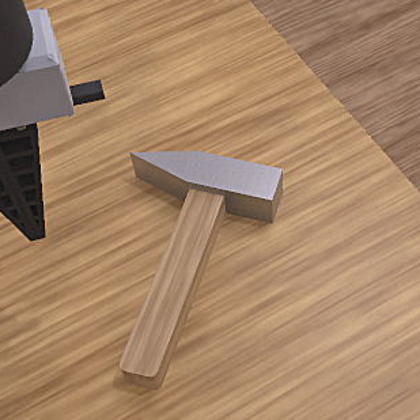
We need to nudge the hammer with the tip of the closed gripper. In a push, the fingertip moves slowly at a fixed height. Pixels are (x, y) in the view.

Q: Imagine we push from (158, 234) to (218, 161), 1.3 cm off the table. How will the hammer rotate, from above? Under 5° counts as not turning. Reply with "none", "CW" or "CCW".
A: CW
